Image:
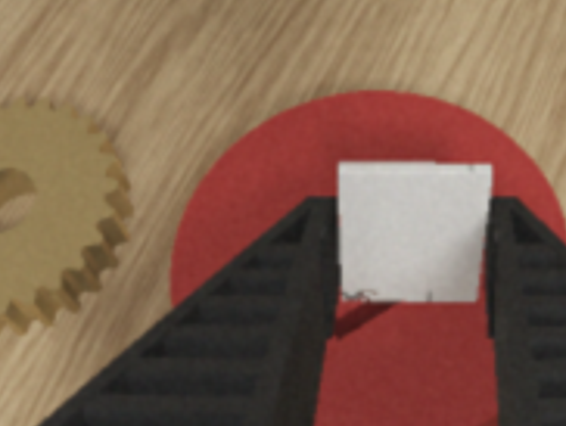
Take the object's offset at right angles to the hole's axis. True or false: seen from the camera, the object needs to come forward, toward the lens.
False
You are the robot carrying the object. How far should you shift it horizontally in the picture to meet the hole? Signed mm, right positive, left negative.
-3.6 mm
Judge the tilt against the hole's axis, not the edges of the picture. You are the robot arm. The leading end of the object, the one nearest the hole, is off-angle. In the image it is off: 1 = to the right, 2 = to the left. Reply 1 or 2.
2
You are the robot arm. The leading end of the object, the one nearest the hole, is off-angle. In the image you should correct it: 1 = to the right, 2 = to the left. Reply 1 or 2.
1
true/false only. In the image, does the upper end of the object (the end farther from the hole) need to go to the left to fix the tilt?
true
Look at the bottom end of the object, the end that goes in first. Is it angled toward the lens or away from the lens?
toward
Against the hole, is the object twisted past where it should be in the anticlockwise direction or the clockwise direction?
clockwise
